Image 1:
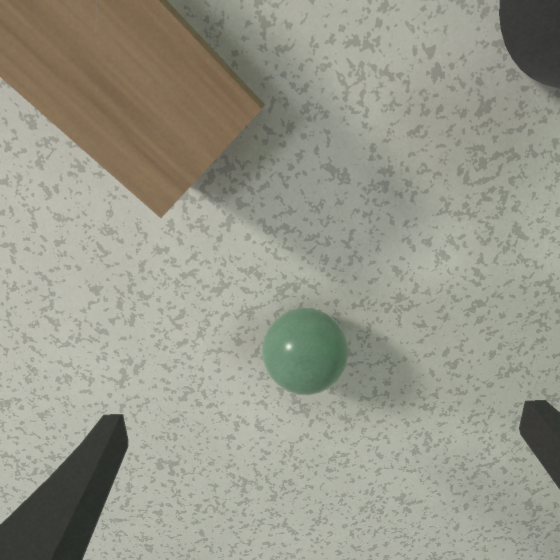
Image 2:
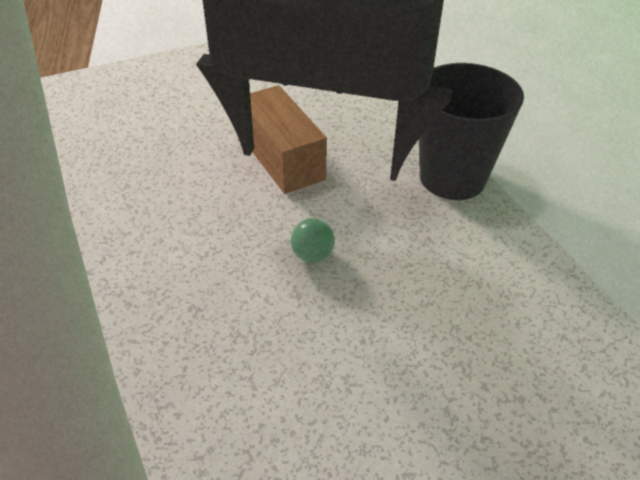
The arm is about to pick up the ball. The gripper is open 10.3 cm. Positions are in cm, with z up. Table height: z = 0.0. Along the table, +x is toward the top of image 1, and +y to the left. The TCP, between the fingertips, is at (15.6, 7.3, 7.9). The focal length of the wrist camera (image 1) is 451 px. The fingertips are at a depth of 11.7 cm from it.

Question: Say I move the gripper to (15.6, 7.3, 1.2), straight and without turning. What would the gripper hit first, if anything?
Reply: Nothing

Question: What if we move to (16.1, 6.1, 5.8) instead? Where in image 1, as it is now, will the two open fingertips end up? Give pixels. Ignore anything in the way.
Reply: (186, 363) and (531, 352)

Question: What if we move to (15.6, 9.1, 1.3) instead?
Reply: (131, 312) and (391, 304)
